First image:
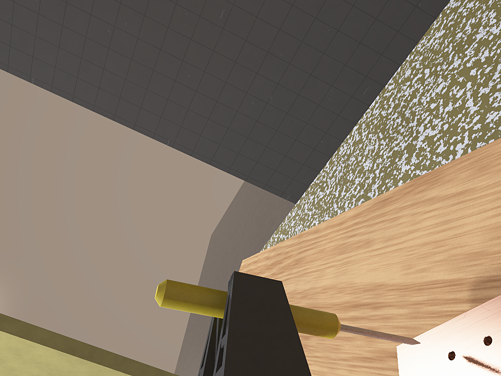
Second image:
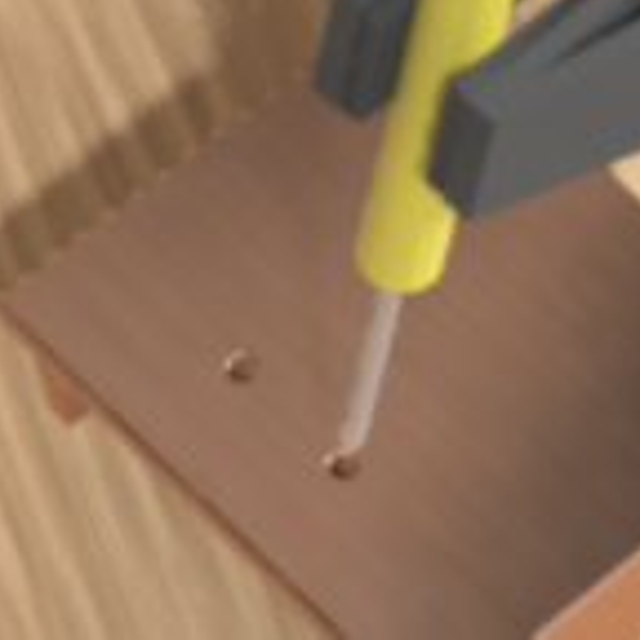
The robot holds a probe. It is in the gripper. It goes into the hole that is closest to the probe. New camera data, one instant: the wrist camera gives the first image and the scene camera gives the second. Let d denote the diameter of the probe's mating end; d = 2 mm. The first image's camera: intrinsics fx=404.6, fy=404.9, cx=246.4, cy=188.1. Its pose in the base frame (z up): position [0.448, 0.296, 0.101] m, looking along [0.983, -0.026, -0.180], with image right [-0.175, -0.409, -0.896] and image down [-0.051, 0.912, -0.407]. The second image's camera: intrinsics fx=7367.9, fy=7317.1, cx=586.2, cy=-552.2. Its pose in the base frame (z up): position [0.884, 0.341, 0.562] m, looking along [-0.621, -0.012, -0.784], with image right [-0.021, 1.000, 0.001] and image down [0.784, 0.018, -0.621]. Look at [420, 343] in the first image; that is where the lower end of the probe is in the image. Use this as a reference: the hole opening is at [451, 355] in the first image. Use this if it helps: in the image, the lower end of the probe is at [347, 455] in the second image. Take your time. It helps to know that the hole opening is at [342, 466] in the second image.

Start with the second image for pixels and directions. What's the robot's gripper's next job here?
Tilt the probe's back end 9 deg left, pivoting on its tip. Move the probe 3.9 mm to the far side. Then slide it straight in.
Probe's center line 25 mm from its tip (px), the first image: [349, 329]
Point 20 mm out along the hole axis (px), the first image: [397, 333]
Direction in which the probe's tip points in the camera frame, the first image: [0.94, 0.25, 0.23]
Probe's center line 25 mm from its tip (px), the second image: [389, 293]
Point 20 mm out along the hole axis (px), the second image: [337, 346]
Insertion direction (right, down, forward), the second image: [0.00, 0.62, 0.78]
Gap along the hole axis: 8.5 mm
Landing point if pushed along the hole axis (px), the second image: [350, 504]
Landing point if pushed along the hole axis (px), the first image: [442, 352]

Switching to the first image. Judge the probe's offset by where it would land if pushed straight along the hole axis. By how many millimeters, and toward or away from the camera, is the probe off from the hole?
4.0 mm away from the camera.

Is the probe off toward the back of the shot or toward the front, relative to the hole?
Toward the back
